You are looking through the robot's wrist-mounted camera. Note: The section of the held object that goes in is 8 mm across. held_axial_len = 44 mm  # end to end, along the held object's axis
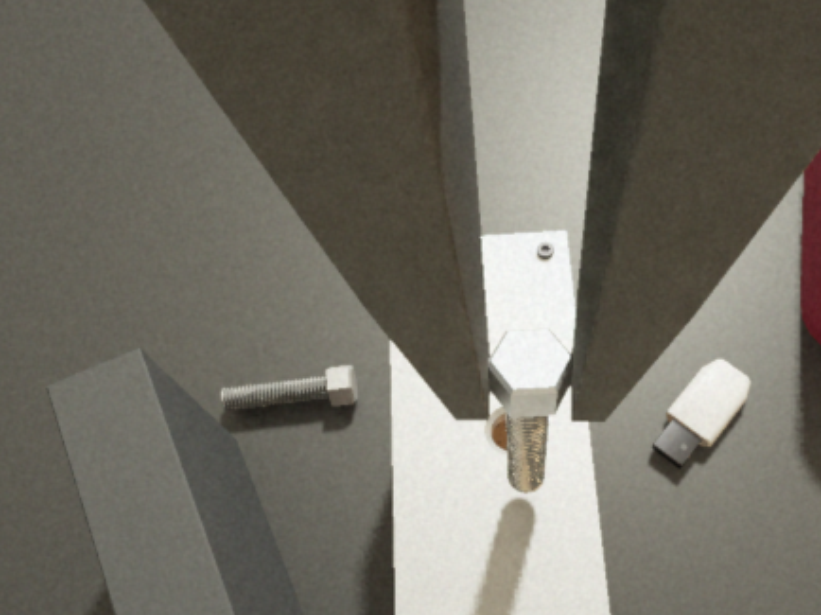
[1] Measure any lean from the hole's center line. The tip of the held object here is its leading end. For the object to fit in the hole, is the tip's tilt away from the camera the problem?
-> No
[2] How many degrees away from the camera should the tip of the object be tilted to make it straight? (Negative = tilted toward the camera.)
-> 9.4°
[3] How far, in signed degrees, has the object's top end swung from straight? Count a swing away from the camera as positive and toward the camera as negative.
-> +9.4°
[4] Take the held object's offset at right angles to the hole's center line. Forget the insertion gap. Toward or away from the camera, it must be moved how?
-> Away from the camera
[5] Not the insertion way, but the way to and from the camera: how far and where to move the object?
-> 12.6 mm farther from the camera
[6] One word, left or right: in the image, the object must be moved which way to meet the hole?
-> left
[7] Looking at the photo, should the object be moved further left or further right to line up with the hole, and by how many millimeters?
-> Further left, 2.8 mm
